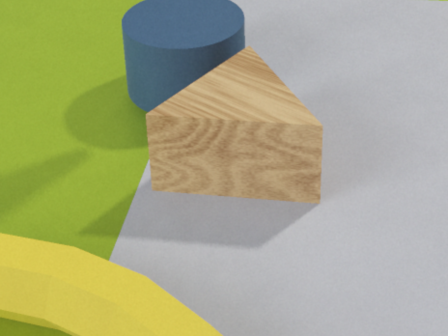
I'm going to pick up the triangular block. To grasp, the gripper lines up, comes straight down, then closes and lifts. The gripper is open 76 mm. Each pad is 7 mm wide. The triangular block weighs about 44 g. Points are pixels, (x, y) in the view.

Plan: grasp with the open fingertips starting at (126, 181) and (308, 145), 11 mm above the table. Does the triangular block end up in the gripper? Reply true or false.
true
